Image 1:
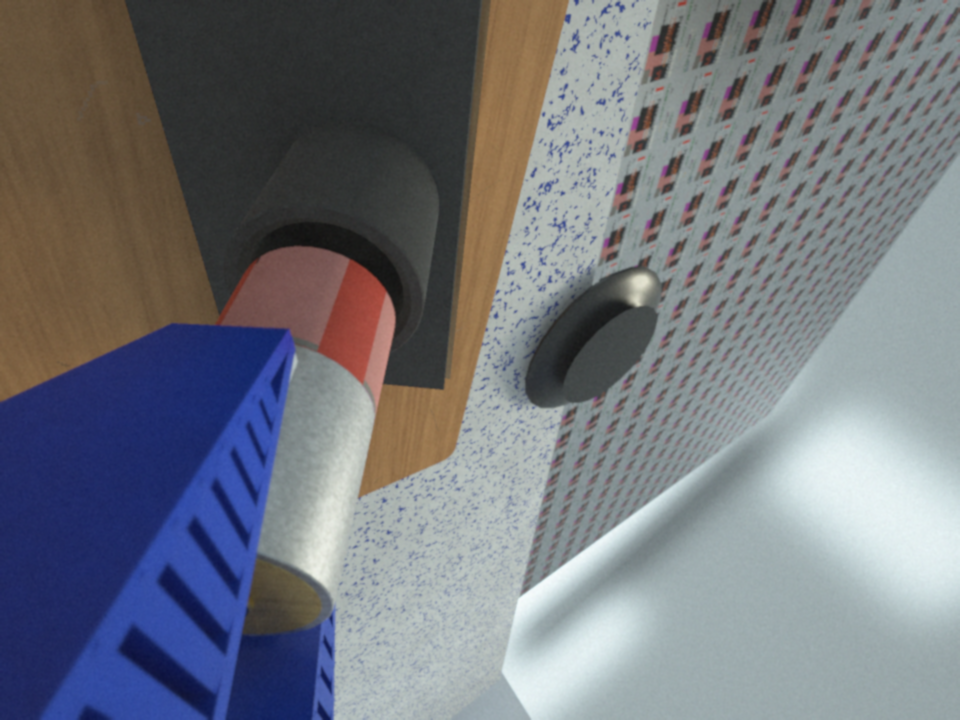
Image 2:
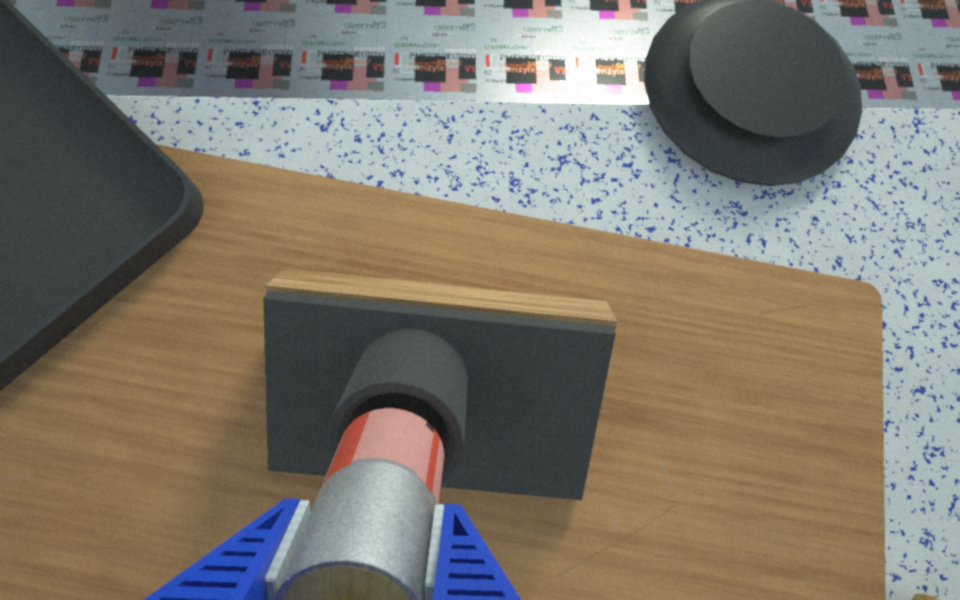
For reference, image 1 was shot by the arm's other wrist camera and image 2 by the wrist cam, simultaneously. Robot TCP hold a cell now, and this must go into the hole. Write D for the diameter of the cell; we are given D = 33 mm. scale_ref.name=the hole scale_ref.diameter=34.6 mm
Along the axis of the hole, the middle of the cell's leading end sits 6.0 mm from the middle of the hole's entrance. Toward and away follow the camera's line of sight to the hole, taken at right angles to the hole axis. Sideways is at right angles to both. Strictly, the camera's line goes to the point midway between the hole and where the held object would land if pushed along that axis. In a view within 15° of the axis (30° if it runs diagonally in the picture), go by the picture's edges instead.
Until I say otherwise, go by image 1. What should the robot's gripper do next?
It's lined up and straight, so push it straight in.
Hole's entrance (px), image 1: [325, 294]
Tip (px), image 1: [319, 310]
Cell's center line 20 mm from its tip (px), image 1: [293, 377]
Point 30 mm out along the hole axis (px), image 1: [289, 393]
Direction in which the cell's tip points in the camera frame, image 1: [0.03, -0.70, 0.71]
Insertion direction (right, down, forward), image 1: [0.02, -0.70, 0.71]
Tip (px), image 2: [392, 453]
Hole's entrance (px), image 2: [395, 442]
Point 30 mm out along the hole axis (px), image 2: [379, 504]
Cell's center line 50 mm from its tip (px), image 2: [358, 579]
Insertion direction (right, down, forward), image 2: [0.01, -0.34, 0.94]
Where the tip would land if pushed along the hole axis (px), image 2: [395, 442]
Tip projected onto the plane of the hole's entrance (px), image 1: [325, 293]
